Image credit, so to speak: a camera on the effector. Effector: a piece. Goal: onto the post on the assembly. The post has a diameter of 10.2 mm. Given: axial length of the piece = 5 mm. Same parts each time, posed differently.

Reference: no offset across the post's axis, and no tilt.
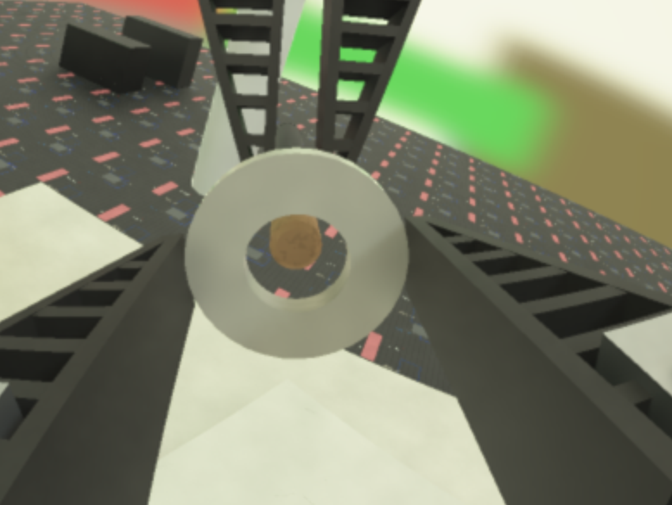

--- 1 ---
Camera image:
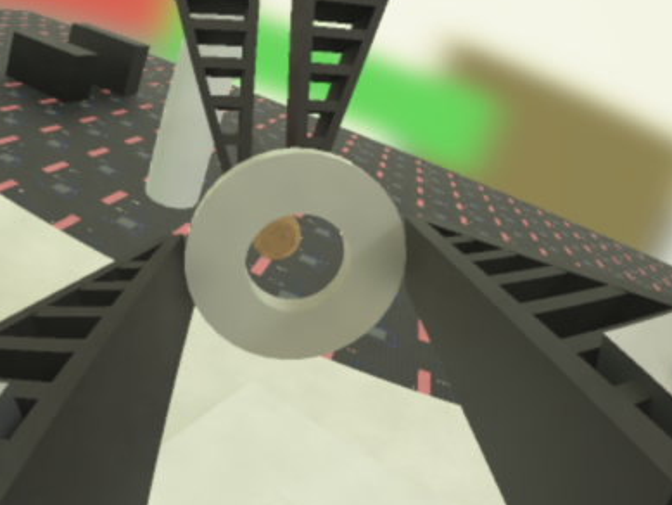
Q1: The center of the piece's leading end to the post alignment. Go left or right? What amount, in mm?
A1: Left, 2.2 mm
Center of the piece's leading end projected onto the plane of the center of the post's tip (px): (288, 237)

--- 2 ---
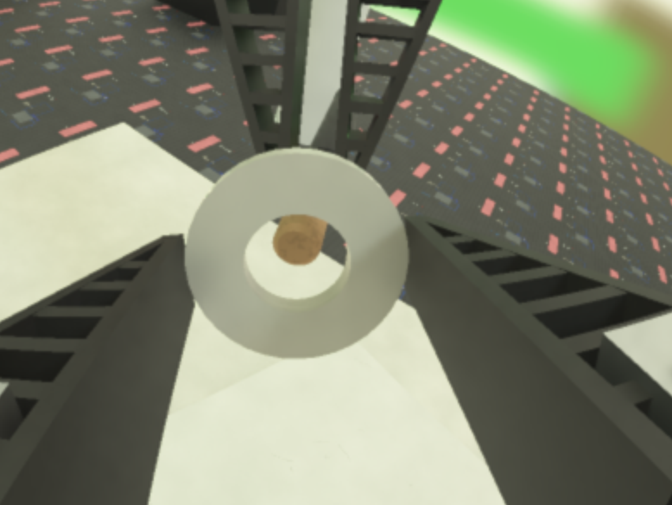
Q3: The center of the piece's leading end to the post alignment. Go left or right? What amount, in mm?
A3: Left, 0.6 mm
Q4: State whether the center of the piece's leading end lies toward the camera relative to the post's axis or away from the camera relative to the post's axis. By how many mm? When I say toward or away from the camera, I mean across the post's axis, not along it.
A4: Toward, 3.9 mm
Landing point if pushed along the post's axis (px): (303, 233)

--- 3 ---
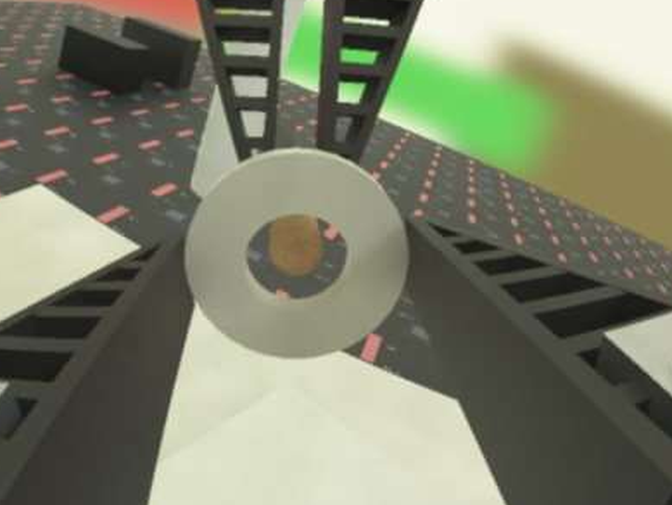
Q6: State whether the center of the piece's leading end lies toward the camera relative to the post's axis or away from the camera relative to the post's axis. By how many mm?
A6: Toward, 0.3 mm
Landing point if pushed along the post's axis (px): (296, 251)

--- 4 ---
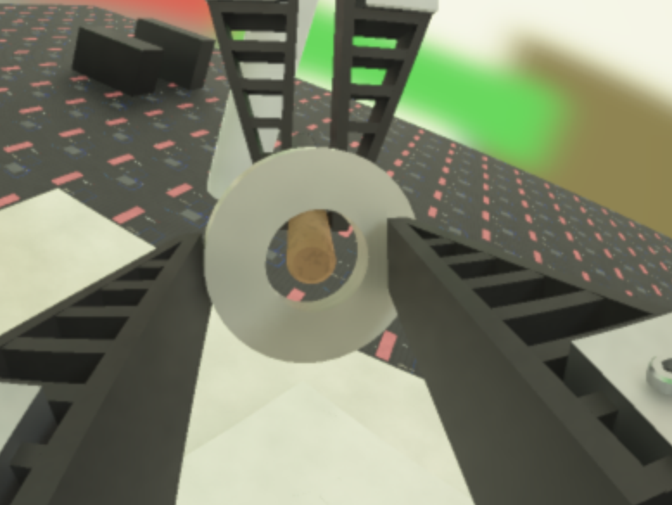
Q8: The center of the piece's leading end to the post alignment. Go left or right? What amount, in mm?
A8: Right, 0.1 mm
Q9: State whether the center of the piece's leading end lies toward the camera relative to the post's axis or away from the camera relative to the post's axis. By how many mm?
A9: Toward, 5.3 mm
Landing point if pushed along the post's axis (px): (309, 240)

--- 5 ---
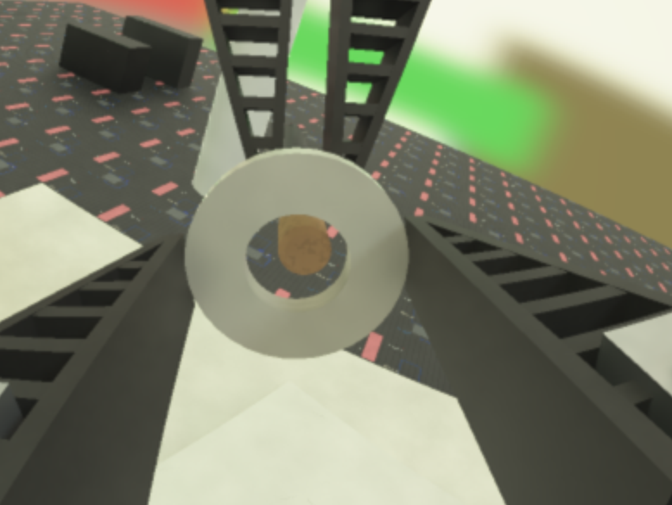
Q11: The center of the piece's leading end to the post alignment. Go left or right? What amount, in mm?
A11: Right, 1.6 mm
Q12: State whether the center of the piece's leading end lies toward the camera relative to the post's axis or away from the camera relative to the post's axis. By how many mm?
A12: Toward, 0.5 mm
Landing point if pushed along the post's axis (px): (296, 251)

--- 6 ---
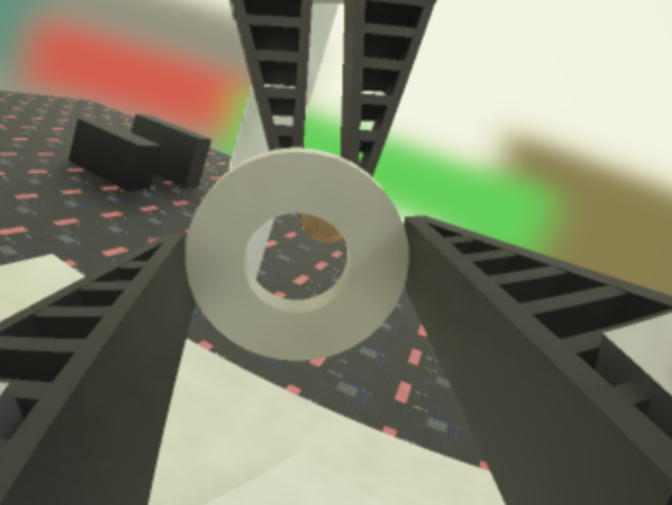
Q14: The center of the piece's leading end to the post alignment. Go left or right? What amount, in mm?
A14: Right, 6.1 mm
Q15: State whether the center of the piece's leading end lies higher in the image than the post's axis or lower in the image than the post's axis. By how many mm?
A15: Lower, 6.5 mm
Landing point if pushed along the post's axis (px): (296, 251)

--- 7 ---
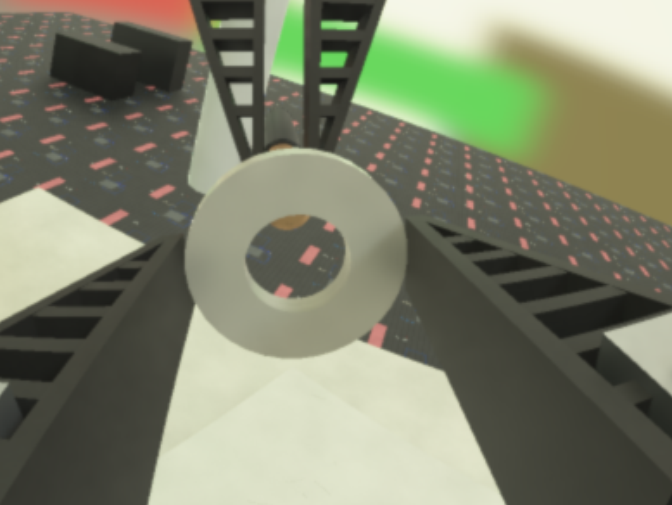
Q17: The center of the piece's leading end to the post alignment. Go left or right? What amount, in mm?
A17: Left, 0.5 mm
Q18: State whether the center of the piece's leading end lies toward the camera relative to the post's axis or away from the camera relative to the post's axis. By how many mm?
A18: Away, 6.6 mm
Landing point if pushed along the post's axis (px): (293, 238)
